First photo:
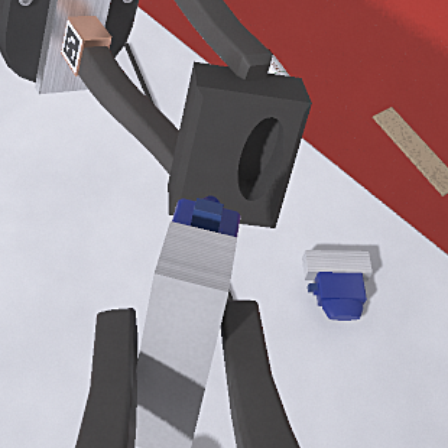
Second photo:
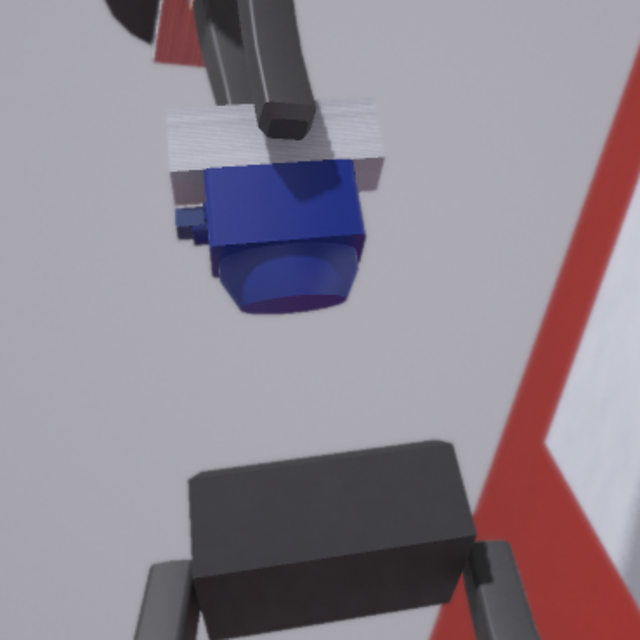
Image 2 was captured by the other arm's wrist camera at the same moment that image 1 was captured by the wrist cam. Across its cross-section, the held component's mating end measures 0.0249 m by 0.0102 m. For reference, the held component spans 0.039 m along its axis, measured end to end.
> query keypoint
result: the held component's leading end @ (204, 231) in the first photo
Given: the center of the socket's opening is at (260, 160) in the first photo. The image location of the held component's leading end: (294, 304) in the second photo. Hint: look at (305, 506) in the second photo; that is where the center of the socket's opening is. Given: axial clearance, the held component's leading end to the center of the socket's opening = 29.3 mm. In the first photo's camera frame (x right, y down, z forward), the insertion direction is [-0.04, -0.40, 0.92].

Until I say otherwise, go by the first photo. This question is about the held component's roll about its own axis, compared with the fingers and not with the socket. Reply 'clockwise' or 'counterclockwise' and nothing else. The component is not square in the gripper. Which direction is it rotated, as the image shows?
clockwise

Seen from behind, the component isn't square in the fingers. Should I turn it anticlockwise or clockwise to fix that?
anticlockwise

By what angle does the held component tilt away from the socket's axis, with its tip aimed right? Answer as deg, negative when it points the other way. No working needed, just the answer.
11

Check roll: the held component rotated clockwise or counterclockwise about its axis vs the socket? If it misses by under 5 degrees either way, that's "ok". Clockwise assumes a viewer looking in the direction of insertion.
ok

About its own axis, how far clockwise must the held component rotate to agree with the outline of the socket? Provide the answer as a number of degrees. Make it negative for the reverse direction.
1

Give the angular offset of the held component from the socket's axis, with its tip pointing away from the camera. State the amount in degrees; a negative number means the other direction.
4

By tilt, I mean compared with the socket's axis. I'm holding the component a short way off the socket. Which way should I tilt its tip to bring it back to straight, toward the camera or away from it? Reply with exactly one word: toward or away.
toward

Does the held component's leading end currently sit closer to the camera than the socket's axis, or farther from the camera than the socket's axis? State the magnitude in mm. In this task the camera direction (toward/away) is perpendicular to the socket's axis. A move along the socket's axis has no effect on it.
closer, 4 mm

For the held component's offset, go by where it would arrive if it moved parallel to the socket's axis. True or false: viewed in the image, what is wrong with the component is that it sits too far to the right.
False
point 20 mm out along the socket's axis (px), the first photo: (272, 207)
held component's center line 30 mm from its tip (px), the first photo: (181, 332)
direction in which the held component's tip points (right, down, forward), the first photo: [0.17, -0.37, 0.92]
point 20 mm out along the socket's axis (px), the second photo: (290, 400)
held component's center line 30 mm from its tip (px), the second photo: (275, 160)
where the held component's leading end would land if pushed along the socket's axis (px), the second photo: (317, 460)
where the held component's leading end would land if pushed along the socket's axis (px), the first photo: (197, 157)

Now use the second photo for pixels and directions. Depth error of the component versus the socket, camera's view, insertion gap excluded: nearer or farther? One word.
nearer

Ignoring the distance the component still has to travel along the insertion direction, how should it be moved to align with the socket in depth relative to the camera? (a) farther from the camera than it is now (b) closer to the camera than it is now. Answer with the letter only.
a
